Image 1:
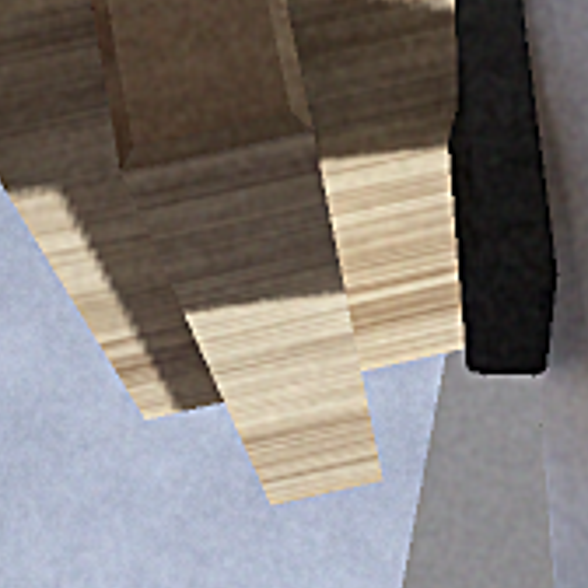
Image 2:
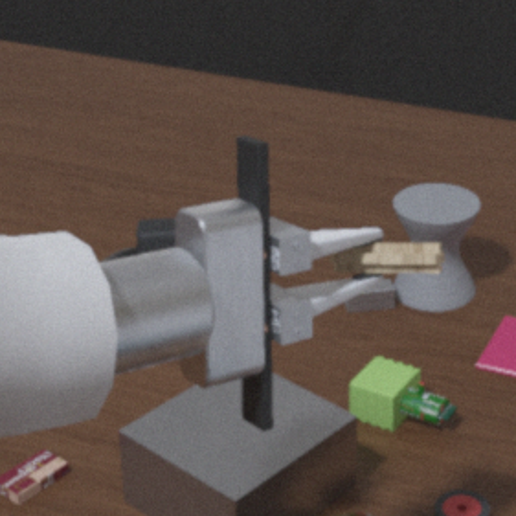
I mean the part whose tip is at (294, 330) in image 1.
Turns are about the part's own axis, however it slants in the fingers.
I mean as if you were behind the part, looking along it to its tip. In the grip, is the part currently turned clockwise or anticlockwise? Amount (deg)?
Anticlockwise, 12.6°
